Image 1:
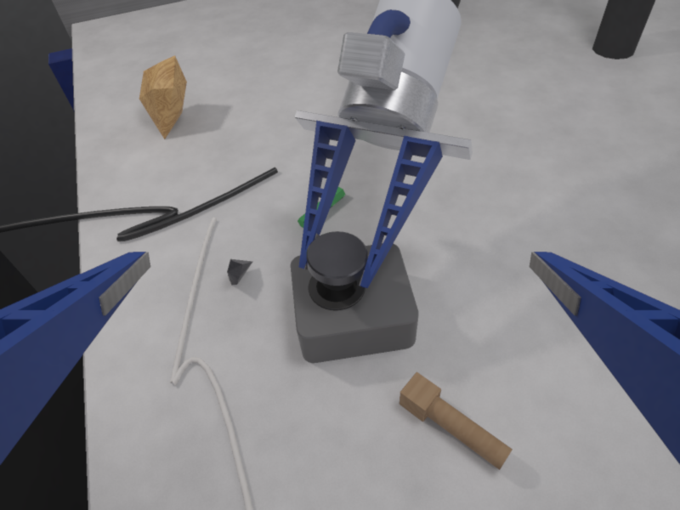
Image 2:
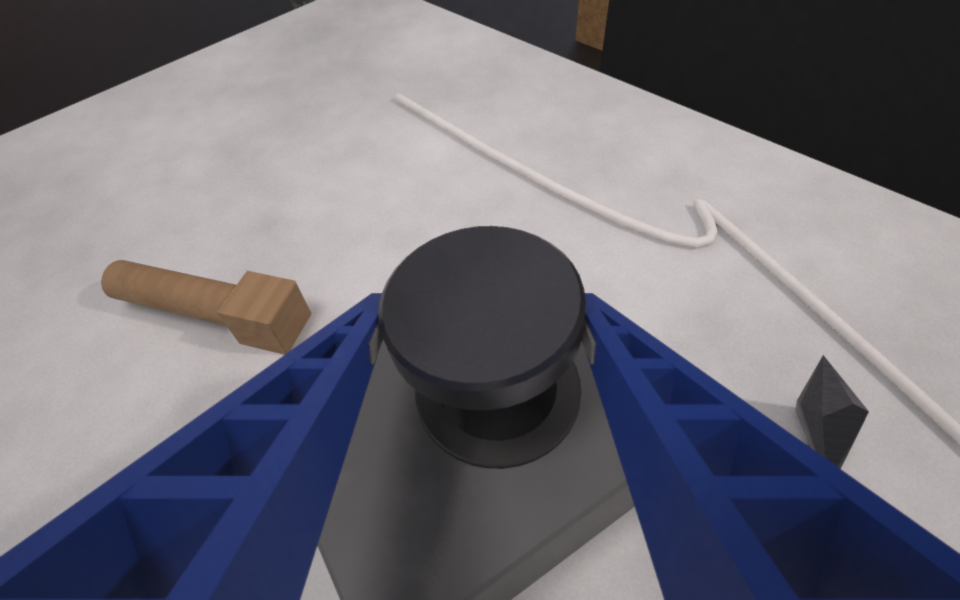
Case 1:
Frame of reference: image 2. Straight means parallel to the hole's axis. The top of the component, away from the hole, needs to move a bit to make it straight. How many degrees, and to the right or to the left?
3° to the right
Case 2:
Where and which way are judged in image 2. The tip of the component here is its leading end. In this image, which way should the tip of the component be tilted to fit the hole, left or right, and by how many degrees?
Left, 3 degrees
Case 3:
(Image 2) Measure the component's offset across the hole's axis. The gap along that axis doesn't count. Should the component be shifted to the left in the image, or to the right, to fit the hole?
It should be shifted to the right.
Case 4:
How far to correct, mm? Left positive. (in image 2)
-1.3 mm
